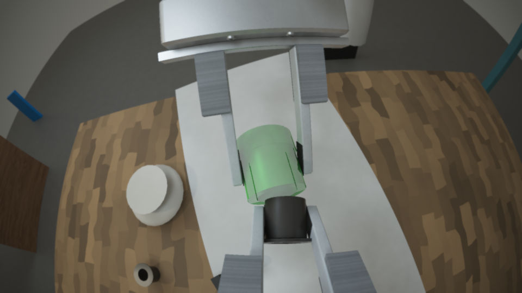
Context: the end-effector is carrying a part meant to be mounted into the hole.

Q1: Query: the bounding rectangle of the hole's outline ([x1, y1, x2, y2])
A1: [256, 187, 297, 201]

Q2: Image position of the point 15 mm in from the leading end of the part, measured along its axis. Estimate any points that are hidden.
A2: (285, 223)

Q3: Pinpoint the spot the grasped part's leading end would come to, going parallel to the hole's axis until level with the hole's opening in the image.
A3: (283, 193)

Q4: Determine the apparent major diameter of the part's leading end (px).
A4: 41

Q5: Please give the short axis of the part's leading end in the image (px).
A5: 9

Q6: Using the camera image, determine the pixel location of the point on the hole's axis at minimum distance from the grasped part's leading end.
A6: (279, 202)

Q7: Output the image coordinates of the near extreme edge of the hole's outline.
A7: (275, 189)

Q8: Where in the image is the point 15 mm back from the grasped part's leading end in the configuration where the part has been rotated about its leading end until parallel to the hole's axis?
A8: (291, 222)

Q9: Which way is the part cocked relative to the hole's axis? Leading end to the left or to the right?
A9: Right

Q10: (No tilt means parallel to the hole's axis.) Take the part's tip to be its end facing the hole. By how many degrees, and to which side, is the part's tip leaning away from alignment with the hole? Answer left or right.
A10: 14 degrees, right

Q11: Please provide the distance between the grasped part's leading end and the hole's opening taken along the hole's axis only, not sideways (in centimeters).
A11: 0.54

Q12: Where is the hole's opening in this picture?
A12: (277, 195)

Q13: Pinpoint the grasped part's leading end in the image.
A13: (285, 201)
